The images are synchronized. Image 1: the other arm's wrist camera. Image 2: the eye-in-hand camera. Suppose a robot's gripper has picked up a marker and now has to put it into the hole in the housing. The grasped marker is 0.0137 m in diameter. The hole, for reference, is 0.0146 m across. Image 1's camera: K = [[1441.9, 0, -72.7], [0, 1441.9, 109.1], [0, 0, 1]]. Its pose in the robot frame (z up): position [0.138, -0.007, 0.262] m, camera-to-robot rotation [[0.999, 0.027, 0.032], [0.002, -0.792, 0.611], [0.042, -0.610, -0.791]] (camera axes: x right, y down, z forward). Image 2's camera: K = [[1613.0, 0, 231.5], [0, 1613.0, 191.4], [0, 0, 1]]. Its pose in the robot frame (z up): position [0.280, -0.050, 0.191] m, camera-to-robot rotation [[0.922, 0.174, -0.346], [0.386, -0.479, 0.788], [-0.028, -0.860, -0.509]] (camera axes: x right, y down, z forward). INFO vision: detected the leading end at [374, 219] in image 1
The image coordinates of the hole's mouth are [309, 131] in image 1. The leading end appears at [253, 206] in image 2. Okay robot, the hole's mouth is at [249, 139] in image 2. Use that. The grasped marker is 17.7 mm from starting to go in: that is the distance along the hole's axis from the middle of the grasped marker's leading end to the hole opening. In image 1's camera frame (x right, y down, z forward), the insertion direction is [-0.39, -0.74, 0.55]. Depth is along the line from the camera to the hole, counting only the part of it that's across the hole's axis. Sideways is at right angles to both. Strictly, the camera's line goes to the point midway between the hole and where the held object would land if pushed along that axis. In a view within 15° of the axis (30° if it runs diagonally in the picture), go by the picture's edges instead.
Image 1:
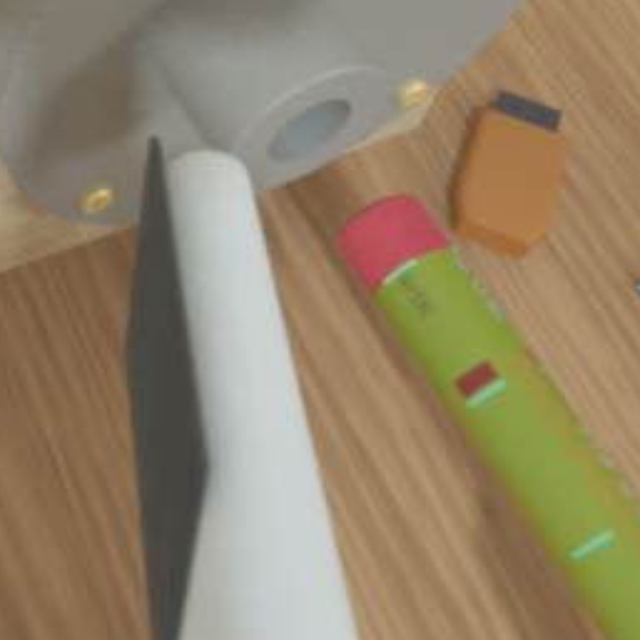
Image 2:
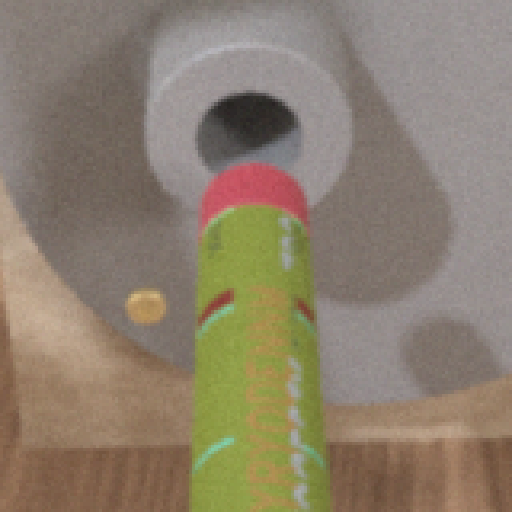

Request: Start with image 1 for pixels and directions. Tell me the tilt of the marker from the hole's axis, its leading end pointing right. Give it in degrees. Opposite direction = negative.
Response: 0
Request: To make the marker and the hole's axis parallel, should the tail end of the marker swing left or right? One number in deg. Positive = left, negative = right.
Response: 0
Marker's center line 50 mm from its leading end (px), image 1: [588, 520]
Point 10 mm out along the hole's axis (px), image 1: [344, 180]
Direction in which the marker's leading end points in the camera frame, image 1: [-0.38, -0.74, 0.55]
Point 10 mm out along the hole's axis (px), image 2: [250, 176]
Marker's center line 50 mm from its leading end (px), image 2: [259, 465]
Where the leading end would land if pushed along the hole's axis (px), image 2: [252, 139]
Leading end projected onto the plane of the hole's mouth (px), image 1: [311, 130]
